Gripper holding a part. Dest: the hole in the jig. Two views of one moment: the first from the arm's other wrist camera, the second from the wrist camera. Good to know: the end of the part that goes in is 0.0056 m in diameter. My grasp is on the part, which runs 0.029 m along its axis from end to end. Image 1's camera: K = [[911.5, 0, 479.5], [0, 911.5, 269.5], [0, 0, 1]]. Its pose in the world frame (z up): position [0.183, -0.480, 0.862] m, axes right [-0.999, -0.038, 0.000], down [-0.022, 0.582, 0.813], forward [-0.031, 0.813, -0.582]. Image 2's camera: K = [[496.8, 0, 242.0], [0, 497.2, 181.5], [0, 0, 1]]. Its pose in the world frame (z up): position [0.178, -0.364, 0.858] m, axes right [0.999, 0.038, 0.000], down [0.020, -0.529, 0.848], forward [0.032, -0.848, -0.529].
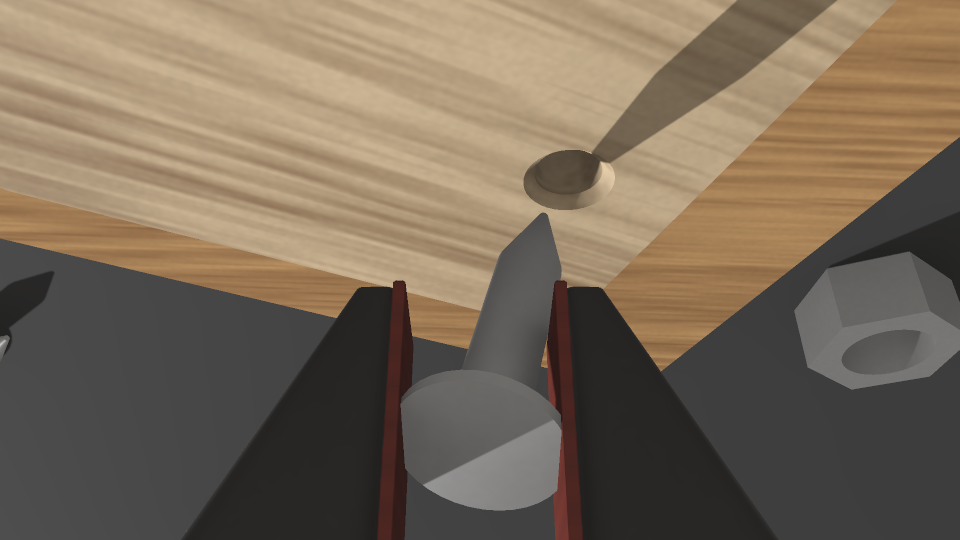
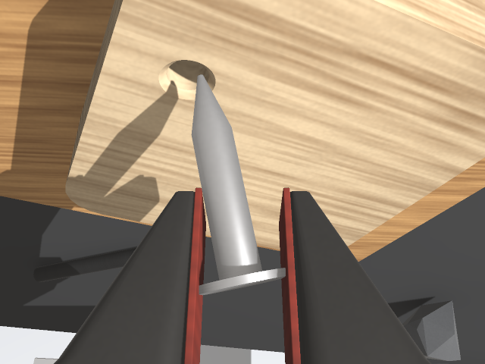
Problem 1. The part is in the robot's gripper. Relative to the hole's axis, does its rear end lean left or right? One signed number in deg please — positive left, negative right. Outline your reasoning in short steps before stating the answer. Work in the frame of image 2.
Tip at [200, 76]
20 mm back along its center line: [228, 214]
If it were straight, that would be at [192, 200]
The difference has a component of 38.9 px right
At about 8.05 px/mm, that's 38.9 / 8.05 = 4.8 mm
Its rear end leans asin(4.8 / 20) = 14° that way, so its tip points left
=> -14

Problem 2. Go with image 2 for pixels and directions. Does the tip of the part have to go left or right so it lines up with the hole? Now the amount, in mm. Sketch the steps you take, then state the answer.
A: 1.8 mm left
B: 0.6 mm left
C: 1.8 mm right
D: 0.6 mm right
Tip at [200, 76], hole at [187, 80]
Gap along the axis ≈ 1.8 mm
Pushed straight in, it lands at [201, 66]
Its miss has a component of 12.7 px right
Scale that way ≈ 6.99 px/mm
Offset = 12.7 / 6.99 = 1.8 mm
=> A

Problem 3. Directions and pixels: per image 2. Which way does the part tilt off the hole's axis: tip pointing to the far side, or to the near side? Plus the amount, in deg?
17° to the near side

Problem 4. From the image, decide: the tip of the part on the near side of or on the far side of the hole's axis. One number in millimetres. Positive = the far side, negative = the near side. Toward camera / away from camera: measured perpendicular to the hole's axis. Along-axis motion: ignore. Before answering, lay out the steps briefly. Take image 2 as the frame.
Image 2: tip at [200, 76], hole at [187, 80]
Image 1: tip at [543, 216], hole at [568, 181]
Let g be the gap along the axis, d the offset away from image 2's camera, and s the offset to the right in image 2
s ≈ 1.8 mm
In image 2 it looks -0.8 mm out along the axis: 0.73 g + 0.68 d - 0.01 s = -0.8
In image 1 it looks 3.0 mm out along the axis: 0.76 g - 0.63 d - 0.17 s = 3.0
Solving: g = 1.8 mm, d = -3.1 mm
=> -3.1
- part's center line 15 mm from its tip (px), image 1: [515, 316]
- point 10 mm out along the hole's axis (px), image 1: [575, 270]
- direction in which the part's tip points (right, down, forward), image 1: [0.20, -0.58, 0.79]
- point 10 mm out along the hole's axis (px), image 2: [182, 135]
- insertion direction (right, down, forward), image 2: [0.00, -0.85, 0.53]
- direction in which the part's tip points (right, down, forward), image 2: [-0.20, -0.95, 0.23]
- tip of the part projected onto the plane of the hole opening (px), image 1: [542, 201]

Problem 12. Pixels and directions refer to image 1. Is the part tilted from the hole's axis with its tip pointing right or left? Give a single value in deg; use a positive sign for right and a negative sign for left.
10

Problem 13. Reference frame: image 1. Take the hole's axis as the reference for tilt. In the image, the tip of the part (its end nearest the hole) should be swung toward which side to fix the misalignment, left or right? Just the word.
left
